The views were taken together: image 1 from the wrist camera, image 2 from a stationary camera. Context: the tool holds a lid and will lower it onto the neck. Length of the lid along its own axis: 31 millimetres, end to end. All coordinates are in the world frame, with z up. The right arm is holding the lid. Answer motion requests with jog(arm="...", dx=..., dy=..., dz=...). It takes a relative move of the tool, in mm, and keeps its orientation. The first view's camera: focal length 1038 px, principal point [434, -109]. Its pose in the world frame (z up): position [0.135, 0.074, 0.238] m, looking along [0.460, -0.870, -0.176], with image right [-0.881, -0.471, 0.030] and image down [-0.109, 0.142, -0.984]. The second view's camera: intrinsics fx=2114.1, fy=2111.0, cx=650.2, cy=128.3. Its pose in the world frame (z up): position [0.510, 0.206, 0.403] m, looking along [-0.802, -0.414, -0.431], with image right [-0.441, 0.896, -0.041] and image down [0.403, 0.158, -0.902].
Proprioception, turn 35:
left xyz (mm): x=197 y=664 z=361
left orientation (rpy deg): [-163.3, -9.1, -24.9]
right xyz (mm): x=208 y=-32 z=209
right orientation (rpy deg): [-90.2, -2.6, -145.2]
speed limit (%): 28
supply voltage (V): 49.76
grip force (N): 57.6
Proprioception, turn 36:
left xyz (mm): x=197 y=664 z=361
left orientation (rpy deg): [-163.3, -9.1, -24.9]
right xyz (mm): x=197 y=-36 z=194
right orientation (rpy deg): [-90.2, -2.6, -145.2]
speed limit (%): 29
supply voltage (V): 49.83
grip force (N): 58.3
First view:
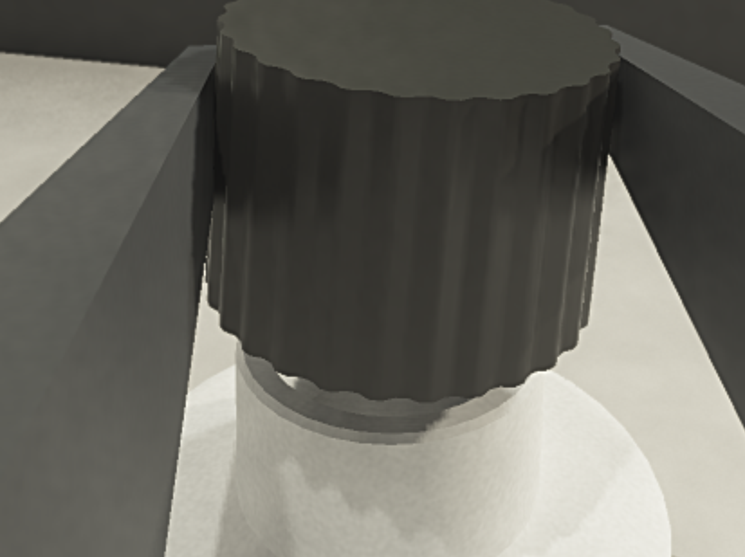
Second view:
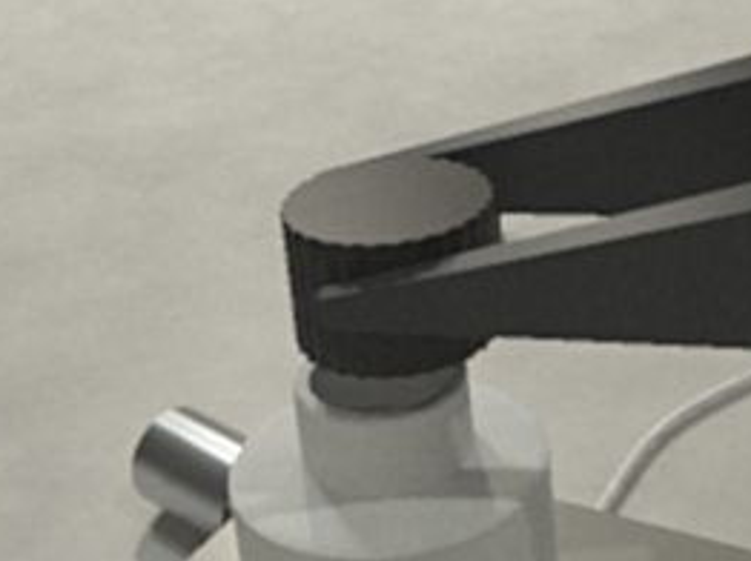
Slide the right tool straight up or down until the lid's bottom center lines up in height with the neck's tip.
jog(arm="right", dx=0, dy=0, dz=-10)
